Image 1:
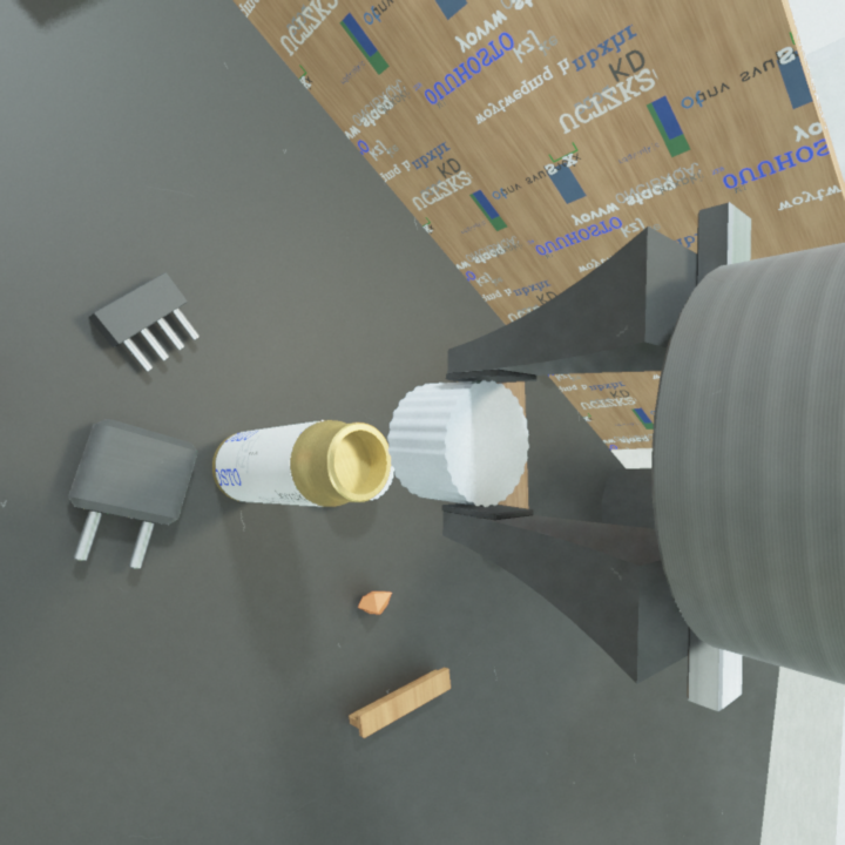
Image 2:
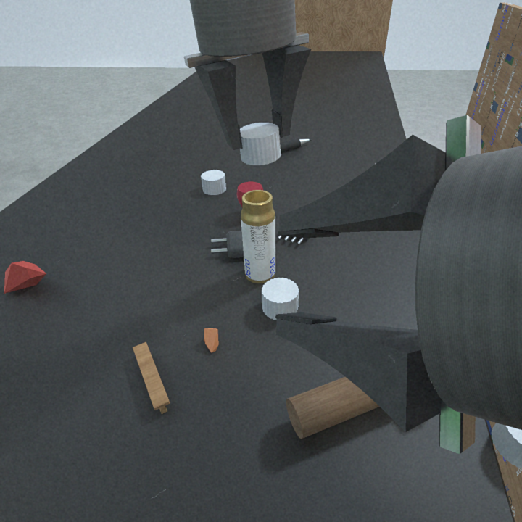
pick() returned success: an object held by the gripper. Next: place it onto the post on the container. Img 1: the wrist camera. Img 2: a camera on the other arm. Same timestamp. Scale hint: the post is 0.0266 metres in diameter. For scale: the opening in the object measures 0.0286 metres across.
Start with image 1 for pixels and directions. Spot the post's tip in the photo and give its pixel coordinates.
[361, 462]

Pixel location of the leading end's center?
[432, 440]

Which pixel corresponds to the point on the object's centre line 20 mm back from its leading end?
[484, 443]

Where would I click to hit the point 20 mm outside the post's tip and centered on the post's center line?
[400, 460]

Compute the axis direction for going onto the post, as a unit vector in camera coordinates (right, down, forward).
[-0.67, 0.07, 0.74]

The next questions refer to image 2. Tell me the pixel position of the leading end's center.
[260, 156]

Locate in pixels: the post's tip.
[257, 196]

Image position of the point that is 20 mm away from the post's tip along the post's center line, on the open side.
[256, 175]

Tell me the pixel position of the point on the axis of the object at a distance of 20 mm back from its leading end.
[258, 132]

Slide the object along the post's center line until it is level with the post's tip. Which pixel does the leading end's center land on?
[262, 195]

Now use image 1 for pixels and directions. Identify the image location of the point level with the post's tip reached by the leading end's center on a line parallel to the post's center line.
[358, 446]

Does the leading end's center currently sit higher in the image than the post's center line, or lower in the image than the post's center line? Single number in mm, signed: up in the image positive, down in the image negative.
5.3

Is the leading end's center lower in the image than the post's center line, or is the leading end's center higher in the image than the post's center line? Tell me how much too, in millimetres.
Higher, 5.3 mm

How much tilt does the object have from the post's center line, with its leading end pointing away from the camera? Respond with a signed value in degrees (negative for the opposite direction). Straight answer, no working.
0

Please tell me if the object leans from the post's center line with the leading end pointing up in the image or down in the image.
Up

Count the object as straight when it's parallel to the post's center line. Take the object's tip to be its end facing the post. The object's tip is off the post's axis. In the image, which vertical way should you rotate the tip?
Down

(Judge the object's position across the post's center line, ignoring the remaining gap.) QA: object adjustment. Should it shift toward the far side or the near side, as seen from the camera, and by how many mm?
Far side, 0.8 mm

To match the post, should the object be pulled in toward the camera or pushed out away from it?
Pushed out

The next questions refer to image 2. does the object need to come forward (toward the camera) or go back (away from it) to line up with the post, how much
forward, 2.9 mm

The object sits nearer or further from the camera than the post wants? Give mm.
Further, 2.9 mm.
